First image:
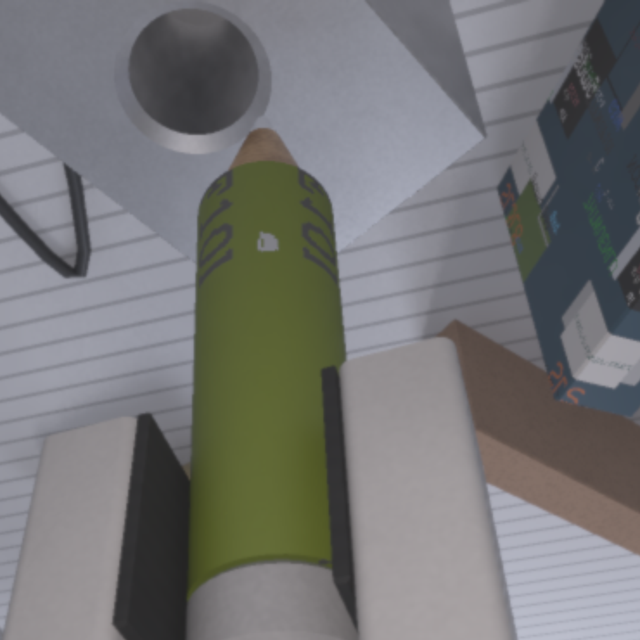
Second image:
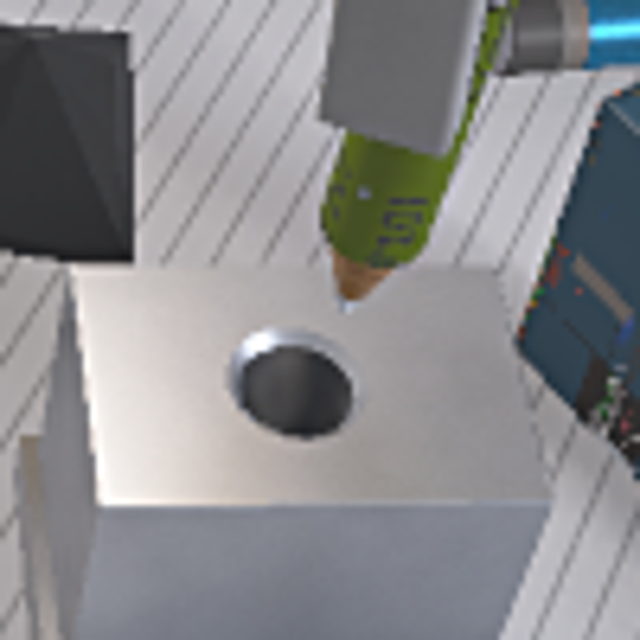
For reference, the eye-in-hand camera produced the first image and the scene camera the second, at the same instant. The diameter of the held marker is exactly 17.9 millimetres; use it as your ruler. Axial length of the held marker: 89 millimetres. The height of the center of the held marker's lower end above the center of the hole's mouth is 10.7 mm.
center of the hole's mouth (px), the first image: (193, 82)
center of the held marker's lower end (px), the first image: (262, 121)
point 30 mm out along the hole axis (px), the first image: (188, 202)
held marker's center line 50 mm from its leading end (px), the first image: (270, 378)
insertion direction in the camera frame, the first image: [-0.03, -0.81, 0.59]
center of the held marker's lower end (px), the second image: (344, 309)
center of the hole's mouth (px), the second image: (297, 383)
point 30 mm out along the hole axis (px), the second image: (328, 266)
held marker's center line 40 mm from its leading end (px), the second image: (399, 150)
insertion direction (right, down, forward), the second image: [-0.11, 0.64, 0.76]
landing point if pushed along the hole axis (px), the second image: (333, 349)
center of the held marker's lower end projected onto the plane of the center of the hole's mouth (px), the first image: (261, 82)

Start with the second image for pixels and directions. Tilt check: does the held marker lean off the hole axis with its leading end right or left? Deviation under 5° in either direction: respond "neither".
neither

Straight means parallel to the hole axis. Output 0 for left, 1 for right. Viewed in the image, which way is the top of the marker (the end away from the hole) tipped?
1

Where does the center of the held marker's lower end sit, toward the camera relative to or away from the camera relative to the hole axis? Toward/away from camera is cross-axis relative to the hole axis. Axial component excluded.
away

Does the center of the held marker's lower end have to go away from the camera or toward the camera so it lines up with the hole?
toward

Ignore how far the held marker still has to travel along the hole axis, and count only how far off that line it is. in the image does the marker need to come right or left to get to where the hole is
left

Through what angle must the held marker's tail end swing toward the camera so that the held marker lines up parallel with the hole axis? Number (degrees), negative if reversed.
-1

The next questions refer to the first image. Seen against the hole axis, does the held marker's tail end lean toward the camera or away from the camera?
away
